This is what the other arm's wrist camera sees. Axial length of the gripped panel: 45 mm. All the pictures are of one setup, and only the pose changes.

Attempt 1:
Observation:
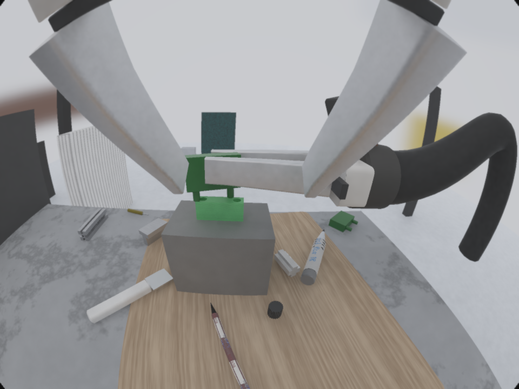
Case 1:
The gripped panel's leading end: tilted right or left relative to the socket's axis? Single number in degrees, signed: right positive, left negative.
1
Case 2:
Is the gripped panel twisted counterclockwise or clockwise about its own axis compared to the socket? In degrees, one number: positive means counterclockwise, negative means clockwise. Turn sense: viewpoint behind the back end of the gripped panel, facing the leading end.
16
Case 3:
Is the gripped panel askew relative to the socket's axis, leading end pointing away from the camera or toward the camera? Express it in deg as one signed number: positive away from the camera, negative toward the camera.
-3
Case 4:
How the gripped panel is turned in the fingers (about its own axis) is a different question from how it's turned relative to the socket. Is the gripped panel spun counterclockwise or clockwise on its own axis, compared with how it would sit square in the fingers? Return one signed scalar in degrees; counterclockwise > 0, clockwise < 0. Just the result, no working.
17
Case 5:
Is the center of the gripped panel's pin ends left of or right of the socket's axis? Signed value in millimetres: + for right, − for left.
-6.0
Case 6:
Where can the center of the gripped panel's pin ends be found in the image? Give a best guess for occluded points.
(213, 198)
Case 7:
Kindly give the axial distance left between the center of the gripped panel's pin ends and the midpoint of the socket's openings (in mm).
0.6

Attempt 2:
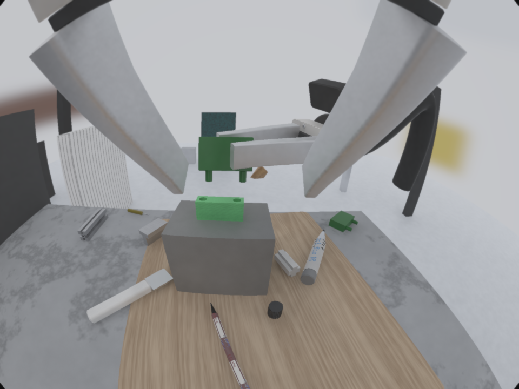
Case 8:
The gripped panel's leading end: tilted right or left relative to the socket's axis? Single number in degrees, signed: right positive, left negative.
0
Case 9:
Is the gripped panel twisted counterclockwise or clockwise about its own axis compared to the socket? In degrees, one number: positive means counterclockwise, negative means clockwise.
-1
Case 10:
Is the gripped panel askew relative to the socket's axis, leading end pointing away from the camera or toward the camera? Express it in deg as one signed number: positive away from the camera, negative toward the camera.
-10
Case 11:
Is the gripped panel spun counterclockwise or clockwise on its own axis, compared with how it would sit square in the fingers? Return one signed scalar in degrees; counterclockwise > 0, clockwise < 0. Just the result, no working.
-29
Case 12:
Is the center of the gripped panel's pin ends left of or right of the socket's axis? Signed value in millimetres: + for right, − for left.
5.9
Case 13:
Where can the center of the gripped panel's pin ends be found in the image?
(225, 181)
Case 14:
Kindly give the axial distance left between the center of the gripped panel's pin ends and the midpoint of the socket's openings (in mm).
15.9

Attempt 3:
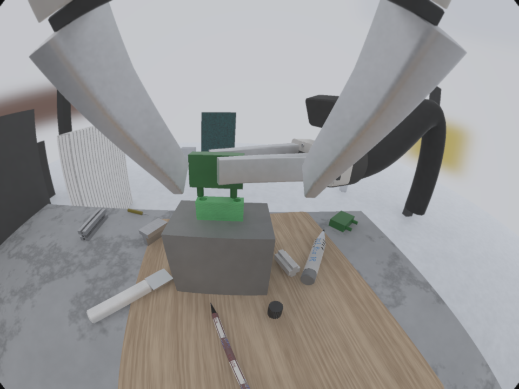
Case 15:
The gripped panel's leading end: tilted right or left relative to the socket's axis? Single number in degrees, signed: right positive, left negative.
0
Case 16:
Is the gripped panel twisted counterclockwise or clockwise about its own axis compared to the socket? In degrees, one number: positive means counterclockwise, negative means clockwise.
-1
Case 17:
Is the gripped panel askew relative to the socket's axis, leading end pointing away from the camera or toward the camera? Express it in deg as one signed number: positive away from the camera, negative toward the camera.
-1
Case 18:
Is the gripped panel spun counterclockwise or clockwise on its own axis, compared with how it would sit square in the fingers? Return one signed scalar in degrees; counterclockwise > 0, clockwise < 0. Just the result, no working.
-23
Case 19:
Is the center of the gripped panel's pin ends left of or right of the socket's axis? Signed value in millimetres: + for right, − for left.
-3.0
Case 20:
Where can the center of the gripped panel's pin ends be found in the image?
(216, 196)
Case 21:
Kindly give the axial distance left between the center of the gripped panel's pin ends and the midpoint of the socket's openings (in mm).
1.0

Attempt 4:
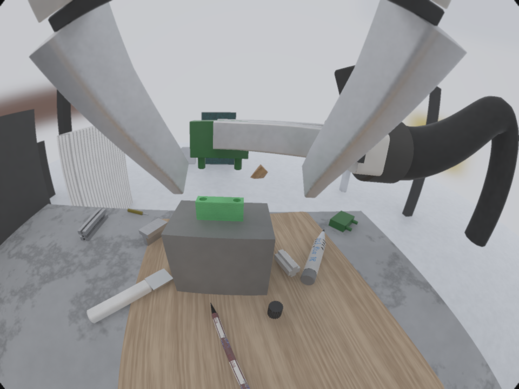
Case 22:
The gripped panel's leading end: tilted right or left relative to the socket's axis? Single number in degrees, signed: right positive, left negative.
0
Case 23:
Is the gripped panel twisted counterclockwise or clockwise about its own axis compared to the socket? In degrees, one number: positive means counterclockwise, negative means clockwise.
0
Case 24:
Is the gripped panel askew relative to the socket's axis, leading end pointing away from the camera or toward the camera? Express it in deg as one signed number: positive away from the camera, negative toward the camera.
0
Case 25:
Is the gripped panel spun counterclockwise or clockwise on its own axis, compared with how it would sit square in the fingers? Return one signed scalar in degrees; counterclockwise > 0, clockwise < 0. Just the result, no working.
0
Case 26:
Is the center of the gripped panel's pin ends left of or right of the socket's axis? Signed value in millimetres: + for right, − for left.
0.0
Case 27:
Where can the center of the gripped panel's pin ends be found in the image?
(219, 168)
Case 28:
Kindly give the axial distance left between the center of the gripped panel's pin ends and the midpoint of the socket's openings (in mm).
32.2

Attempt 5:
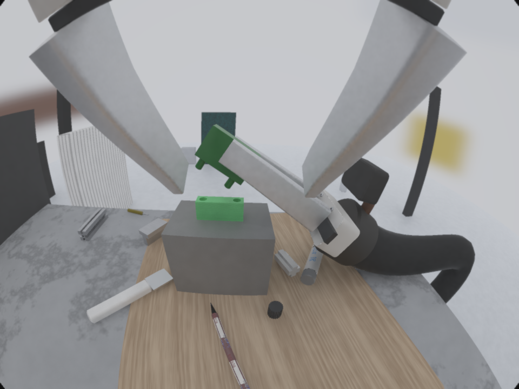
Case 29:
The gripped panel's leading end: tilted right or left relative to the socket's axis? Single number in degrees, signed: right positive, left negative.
-32
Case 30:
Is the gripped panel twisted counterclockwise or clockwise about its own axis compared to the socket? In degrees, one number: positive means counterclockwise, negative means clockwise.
-3
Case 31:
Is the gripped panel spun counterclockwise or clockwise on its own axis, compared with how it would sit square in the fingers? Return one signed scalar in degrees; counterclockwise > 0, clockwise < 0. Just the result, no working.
0
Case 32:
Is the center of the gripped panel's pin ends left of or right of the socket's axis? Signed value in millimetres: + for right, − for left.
-7.0
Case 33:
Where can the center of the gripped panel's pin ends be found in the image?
(212, 177)
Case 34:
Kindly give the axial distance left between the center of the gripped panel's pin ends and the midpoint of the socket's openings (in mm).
21.3

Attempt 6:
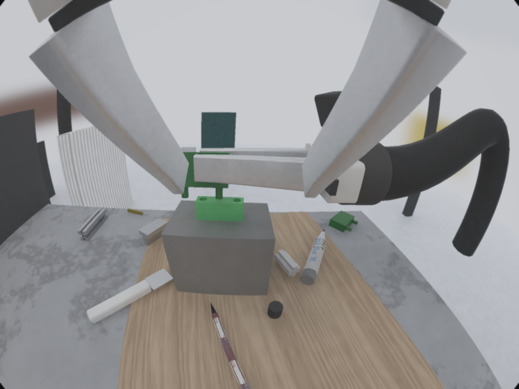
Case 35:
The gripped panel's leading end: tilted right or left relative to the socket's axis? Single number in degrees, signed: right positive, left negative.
-2
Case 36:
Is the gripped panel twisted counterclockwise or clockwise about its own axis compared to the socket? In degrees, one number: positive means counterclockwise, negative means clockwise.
1
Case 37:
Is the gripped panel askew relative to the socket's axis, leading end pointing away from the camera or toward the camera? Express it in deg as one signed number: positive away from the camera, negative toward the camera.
-12
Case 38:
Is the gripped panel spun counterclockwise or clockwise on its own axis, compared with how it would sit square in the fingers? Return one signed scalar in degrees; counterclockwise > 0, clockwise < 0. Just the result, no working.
0
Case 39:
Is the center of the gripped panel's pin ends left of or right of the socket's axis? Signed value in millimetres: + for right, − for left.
-17.9
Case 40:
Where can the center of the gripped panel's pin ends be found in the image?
(201, 198)
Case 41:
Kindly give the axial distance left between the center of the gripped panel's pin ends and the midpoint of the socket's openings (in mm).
3.1

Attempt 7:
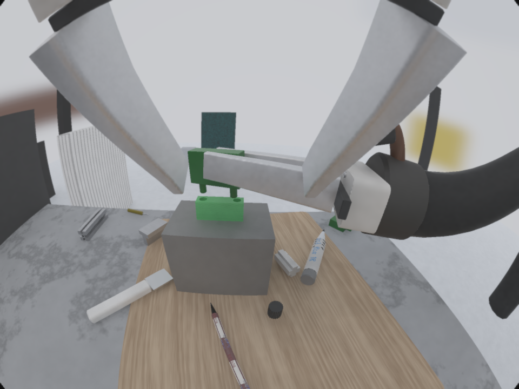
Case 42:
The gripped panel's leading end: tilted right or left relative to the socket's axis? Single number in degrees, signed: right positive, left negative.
3
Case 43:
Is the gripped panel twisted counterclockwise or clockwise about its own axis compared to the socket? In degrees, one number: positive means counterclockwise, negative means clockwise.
-21
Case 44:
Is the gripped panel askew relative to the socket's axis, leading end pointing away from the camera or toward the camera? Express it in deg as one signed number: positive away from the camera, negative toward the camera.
1
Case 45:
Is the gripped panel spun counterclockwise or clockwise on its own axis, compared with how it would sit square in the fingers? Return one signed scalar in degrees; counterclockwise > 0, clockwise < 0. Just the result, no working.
-4
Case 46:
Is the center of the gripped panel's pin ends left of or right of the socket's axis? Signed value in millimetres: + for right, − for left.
-1.7
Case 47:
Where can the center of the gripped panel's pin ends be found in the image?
(218, 194)
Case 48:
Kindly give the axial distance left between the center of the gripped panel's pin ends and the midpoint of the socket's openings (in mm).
5.0

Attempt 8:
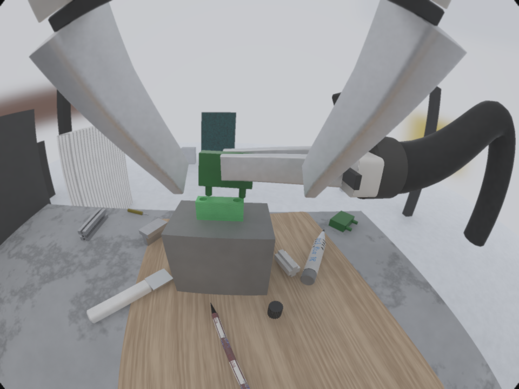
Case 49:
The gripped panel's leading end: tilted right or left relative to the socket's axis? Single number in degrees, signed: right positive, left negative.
-2
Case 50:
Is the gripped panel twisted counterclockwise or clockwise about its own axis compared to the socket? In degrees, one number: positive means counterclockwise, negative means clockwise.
0
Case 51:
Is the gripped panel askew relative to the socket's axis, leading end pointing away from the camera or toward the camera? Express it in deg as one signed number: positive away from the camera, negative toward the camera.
-2
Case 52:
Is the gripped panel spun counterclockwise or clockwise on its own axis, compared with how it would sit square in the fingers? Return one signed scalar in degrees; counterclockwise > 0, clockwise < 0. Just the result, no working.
0
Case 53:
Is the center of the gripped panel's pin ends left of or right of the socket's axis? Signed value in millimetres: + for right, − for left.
5.5
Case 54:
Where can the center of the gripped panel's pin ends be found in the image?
(225, 196)
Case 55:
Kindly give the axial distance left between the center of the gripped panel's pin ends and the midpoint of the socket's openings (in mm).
1.5
